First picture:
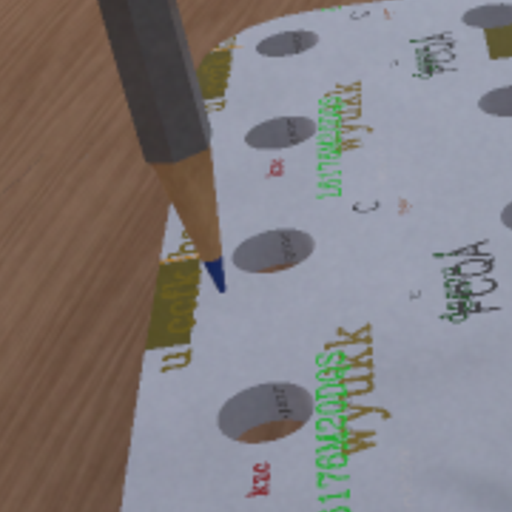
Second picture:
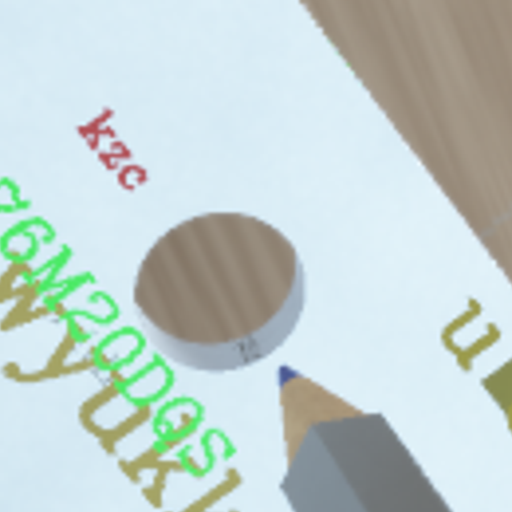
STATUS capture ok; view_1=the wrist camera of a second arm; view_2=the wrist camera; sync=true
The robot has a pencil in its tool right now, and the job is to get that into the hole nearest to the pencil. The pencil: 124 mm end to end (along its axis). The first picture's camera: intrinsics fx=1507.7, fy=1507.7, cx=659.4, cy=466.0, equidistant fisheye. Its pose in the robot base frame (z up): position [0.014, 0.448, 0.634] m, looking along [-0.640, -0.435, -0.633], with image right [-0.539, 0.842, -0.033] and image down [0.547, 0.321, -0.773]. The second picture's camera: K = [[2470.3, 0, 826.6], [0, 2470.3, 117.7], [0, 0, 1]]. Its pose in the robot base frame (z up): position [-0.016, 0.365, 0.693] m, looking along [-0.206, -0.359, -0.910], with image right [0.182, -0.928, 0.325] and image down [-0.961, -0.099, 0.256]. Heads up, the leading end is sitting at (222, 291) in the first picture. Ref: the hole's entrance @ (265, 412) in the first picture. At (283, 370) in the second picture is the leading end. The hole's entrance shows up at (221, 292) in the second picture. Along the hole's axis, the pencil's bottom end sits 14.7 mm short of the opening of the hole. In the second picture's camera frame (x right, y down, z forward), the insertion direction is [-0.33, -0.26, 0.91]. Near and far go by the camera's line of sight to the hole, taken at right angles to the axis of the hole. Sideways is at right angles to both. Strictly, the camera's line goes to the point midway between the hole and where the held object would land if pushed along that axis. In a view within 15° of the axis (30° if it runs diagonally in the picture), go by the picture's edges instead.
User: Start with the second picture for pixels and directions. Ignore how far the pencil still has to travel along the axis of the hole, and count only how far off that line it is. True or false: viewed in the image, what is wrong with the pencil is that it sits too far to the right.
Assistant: True

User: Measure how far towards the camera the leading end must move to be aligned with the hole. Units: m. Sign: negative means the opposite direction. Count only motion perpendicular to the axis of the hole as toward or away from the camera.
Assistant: +0.0005

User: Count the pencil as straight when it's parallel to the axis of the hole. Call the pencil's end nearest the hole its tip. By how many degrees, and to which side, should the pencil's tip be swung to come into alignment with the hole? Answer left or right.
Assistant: 5 degrees, right

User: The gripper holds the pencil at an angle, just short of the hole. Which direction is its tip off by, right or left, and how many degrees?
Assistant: Left, 5 degrees

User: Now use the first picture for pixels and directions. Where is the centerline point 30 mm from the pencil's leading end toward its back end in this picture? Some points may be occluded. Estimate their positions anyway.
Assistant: (141, 15)

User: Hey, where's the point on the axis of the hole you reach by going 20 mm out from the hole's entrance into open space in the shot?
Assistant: (228, 249)

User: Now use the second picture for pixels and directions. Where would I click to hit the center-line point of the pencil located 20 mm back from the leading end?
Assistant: (367, 502)

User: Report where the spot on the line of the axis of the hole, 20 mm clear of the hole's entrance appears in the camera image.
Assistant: (257, 408)

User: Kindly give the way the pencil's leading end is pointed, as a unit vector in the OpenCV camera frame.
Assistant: [-0.41, -0.24, 0.88]

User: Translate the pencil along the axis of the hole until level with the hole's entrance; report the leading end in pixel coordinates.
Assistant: (254, 289)

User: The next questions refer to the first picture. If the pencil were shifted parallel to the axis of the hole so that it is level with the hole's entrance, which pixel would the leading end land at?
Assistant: (250, 408)
